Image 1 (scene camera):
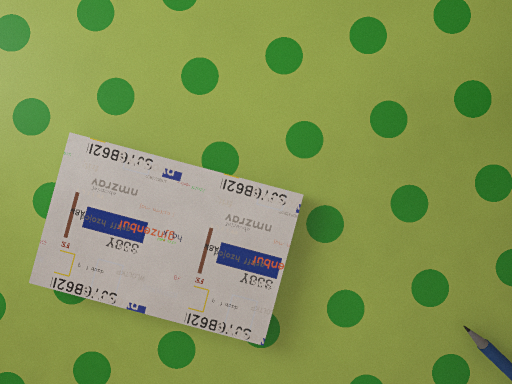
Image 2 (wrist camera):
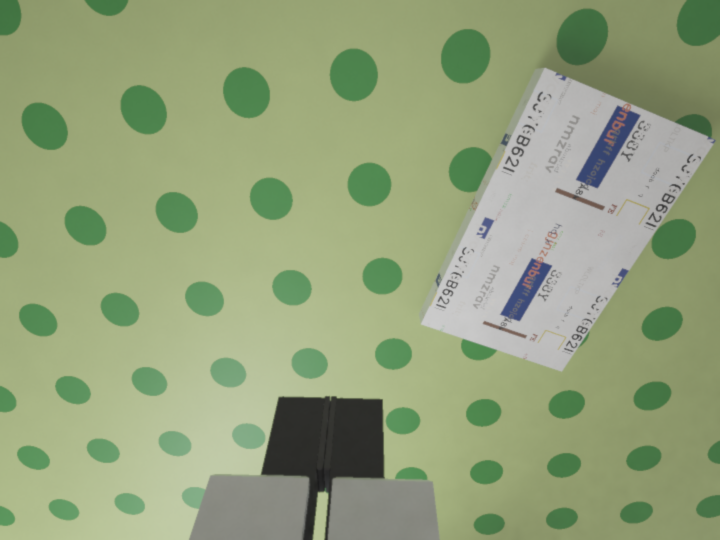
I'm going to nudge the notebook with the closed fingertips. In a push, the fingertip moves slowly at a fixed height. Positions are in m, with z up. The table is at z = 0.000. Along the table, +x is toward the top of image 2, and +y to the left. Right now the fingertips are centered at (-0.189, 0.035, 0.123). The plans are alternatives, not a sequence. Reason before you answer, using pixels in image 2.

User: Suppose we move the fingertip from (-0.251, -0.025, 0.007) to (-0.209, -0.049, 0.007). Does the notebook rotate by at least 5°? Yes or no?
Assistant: Center of mass: (550, 237)
Path: (451, 359) to (500, 297)
Looking along the push, its line passes 0.001 m left of the center of mass.
That leaves almost no lever to turn it.
Answer: No

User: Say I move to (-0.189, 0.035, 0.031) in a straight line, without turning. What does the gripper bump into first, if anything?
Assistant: Path of the gripper's tip: (331, 407) to (347, 280)
Height above the table: 0.123 m to 0.031 m
Nothing is in the way.
Answer: Nothing
